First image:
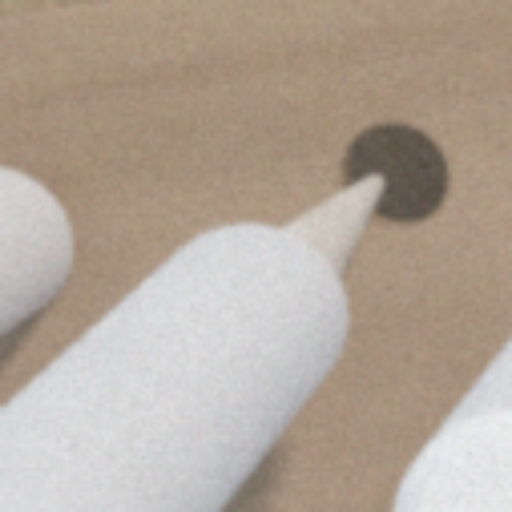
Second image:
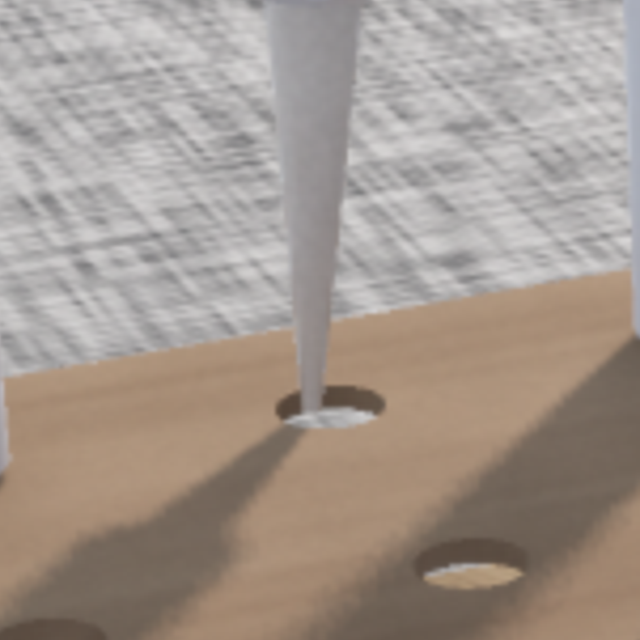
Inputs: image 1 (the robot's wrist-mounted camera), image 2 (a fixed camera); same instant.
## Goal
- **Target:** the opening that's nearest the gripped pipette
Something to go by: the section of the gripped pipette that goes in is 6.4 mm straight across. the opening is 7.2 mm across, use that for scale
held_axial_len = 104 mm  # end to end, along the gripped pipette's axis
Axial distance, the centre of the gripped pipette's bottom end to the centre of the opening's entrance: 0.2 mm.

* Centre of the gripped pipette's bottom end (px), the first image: [375, 184]
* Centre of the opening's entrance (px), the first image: [395, 175]
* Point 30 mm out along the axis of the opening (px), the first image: [239, 307]
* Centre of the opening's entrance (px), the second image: [330, 406]
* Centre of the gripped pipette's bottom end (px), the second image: [311, 409]
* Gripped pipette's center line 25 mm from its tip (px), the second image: [313, 39]
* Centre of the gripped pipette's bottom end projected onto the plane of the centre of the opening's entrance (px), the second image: [311, 412]
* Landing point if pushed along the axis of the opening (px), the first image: [375, 183]

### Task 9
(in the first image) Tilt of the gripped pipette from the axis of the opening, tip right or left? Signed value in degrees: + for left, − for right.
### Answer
4

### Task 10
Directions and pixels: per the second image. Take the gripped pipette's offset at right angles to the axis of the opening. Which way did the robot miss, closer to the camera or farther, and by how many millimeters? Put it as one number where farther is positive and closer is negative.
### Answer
-0.7 mm

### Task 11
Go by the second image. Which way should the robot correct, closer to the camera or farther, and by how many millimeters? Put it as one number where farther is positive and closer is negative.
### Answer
+0.7 mm
